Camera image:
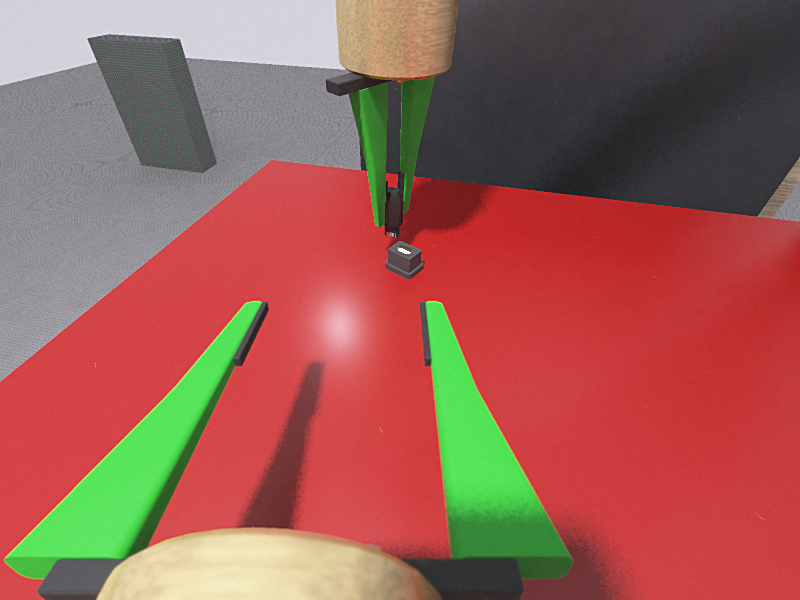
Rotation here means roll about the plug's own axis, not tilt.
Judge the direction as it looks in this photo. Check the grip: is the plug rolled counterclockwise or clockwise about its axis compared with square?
counterclockwise
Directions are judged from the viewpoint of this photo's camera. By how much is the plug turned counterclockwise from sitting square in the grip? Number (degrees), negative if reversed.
22.7
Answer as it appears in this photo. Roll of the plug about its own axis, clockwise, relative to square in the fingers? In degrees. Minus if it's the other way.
-22.7
